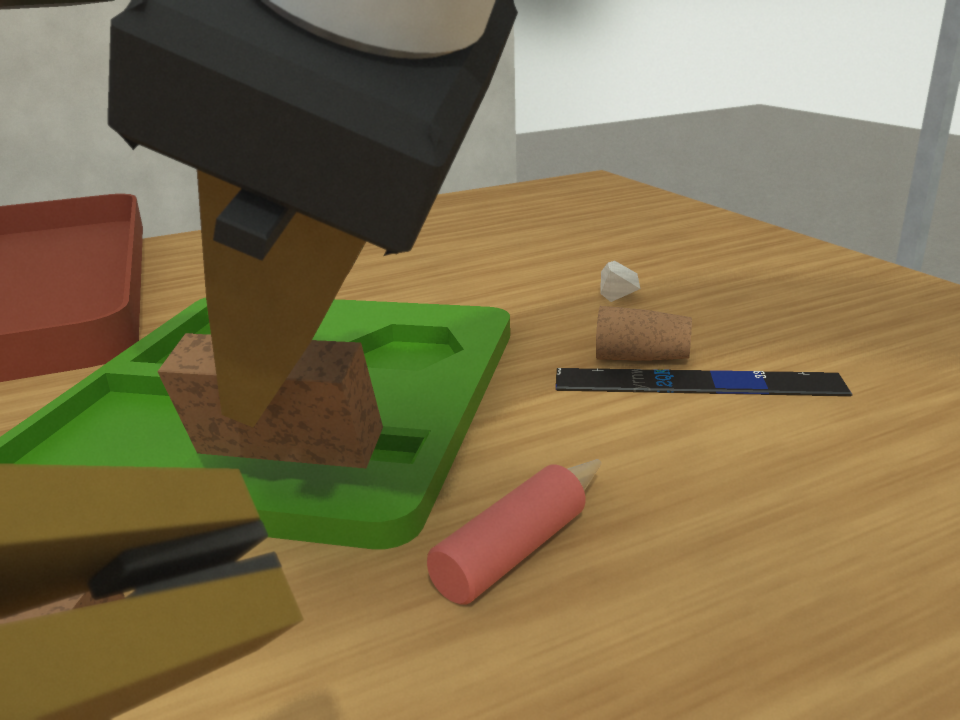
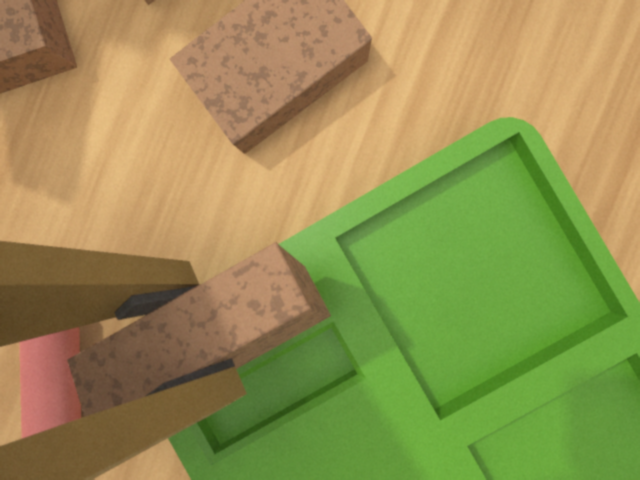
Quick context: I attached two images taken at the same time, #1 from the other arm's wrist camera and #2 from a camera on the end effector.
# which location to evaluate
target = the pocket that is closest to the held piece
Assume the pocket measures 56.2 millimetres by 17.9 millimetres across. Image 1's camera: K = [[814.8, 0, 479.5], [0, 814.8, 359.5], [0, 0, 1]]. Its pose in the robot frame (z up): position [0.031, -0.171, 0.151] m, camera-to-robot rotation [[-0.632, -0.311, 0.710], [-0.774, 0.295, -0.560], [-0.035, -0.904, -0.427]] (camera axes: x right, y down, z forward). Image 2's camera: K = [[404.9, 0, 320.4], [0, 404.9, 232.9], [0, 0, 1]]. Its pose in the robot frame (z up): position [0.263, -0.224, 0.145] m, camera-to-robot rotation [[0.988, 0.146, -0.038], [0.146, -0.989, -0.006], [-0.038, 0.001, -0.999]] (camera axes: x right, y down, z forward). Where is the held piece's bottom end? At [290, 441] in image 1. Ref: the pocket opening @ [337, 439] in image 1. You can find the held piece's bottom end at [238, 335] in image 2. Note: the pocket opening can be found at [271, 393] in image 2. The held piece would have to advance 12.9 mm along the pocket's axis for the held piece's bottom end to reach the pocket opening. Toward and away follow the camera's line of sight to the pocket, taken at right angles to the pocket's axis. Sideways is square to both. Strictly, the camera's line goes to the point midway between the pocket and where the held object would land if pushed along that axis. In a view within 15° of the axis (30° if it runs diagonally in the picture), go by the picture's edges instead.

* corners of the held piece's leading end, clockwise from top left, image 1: [221, 415], [383, 427], [366, 469], [197, 454]
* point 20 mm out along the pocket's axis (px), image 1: [330, 386]
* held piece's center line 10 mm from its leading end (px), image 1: [281, 418]
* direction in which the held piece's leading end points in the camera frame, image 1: [0.11, 0.75, 0.65]
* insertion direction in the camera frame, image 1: [0.04, 0.90, 0.43]
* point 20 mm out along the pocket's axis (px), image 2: [260, 421]
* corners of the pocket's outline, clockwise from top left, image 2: [186, 411], [331, 329], [358, 376], [212, 457]
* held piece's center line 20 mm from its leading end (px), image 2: [211, 335]
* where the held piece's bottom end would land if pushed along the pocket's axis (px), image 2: [248, 325]
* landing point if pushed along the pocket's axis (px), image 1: [295, 476]
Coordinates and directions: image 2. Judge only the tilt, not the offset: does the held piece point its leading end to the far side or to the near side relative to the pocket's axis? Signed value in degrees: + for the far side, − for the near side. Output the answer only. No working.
+9
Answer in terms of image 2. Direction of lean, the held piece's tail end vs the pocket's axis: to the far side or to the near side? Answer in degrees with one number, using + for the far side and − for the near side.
-9
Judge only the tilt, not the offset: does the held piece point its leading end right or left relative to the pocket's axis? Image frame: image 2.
right
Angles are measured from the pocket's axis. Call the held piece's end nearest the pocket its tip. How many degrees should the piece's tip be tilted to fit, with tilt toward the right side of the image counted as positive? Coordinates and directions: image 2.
-13°
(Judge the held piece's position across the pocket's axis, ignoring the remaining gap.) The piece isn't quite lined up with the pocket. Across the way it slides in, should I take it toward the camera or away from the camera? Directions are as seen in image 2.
away
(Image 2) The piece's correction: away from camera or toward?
Away from the camera.
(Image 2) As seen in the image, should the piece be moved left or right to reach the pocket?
Right
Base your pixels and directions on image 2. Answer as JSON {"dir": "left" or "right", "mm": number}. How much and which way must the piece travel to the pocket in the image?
{"dir": "right", "mm": 18.6}
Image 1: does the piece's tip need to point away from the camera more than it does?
no
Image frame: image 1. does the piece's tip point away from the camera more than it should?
yes
